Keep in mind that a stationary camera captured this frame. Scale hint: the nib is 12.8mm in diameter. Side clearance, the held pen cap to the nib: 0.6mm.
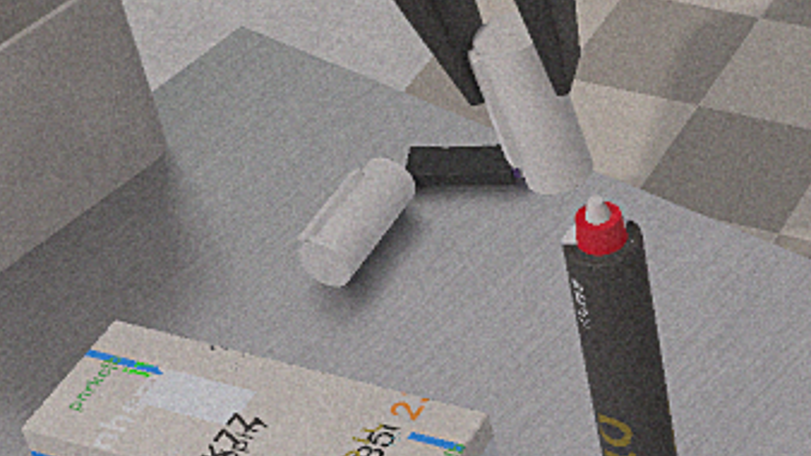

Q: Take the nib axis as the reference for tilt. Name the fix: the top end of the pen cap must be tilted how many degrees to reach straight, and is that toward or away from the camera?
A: 3 degrees toward the camera
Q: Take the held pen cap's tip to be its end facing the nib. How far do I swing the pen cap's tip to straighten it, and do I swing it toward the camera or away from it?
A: 3°, away from the camera
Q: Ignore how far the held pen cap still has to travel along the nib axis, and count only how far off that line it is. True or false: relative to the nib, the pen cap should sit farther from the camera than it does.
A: False
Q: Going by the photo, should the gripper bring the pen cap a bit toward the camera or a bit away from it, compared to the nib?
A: A bit toward the camera, 8.5 mm.
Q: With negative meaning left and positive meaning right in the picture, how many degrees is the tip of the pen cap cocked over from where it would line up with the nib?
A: 8°
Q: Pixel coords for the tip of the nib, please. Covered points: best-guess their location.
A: [595, 200]
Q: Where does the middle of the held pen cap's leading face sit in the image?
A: [560, 173]
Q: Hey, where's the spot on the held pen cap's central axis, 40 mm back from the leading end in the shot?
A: [511, 42]
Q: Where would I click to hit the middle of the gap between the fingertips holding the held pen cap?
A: [526, 81]
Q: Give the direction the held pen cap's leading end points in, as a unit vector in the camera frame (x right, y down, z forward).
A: [0.19, 0.70, 0.69]
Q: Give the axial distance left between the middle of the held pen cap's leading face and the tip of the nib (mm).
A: 3.5 mm
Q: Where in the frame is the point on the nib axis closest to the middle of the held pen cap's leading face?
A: [593, 189]
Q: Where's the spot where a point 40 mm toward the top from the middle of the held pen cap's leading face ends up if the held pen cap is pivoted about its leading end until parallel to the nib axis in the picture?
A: [536, 41]
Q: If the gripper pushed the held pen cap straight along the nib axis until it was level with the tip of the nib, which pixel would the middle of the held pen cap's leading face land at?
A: [562, 183]
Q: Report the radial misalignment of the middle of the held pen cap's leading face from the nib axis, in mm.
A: 11.1 mm
